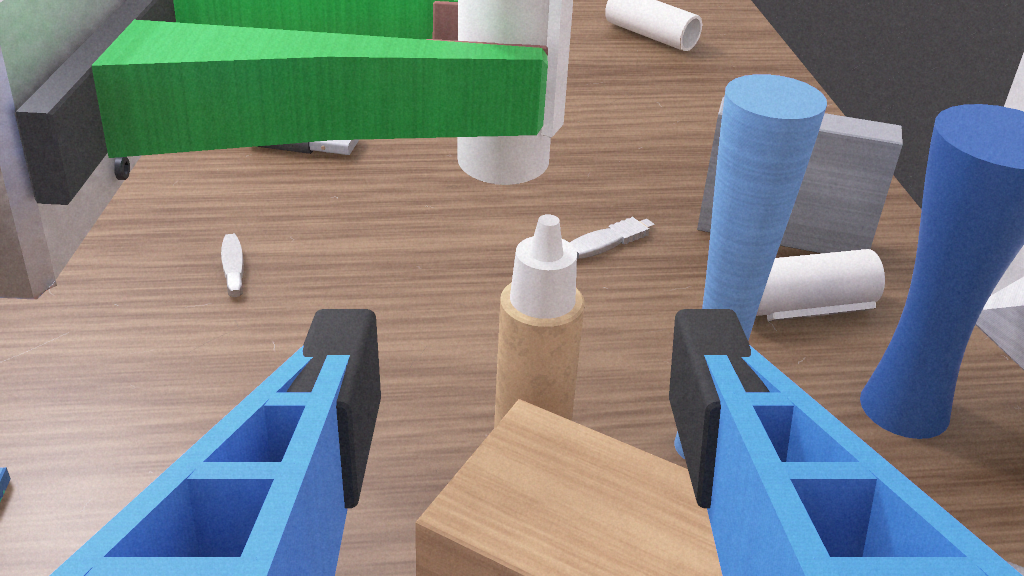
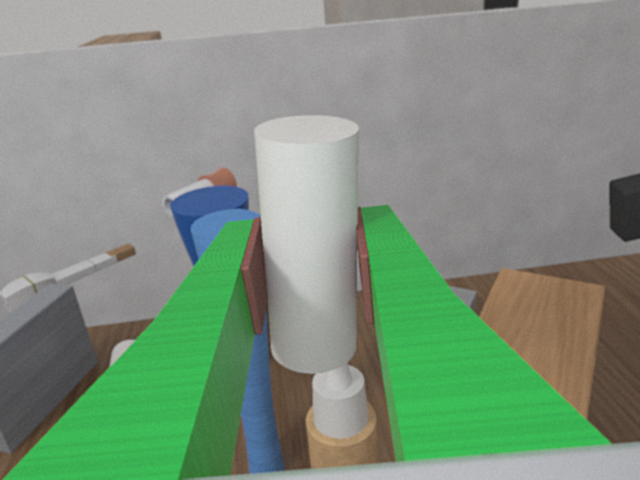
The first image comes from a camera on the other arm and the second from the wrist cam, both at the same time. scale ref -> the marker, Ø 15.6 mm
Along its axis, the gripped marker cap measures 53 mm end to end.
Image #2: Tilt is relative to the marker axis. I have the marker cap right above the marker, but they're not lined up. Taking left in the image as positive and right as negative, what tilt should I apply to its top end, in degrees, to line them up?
3°

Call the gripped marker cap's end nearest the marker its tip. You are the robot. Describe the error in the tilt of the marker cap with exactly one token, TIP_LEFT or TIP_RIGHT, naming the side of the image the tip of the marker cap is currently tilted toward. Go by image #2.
TIP_LEFT

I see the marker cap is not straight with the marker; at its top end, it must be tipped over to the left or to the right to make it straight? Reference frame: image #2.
It must be tipped to the left.

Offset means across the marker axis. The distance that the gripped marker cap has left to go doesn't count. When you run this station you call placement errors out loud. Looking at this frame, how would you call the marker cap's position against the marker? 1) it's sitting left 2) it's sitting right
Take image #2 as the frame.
1

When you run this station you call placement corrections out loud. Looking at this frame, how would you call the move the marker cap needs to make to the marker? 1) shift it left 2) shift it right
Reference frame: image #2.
2

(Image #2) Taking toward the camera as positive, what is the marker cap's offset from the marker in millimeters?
10.6 mm
